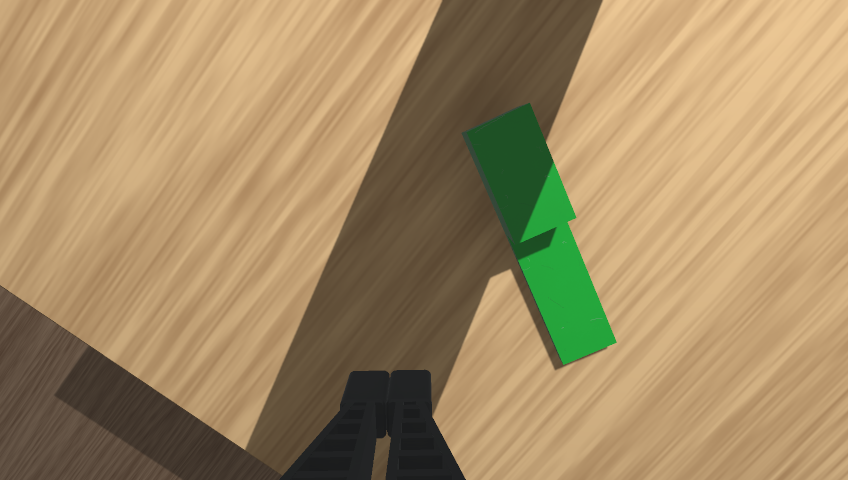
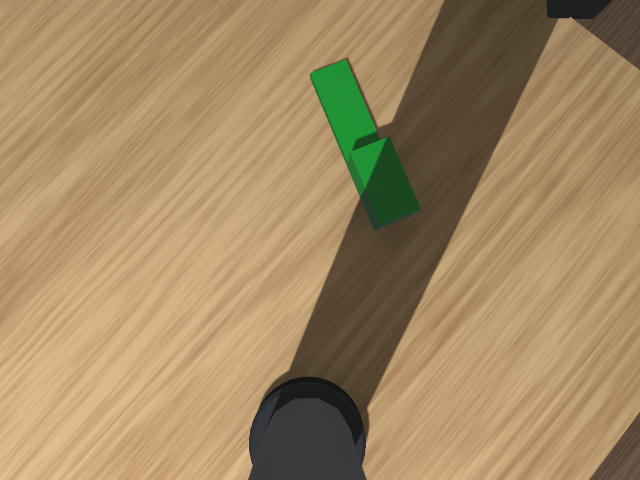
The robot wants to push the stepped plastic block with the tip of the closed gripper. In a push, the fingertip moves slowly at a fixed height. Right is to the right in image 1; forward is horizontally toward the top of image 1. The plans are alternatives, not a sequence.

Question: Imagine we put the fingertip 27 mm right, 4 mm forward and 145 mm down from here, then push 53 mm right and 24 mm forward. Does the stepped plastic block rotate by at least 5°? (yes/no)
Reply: yes

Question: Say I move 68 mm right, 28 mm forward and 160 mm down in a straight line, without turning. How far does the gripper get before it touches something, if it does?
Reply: About 149 mm

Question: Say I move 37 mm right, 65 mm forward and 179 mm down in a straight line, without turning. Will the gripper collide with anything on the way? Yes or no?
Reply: Yes

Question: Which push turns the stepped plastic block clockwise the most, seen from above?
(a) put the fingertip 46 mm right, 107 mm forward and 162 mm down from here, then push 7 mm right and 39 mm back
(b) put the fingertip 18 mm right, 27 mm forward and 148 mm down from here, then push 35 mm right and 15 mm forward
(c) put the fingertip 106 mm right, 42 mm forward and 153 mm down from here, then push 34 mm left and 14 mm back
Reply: (b)
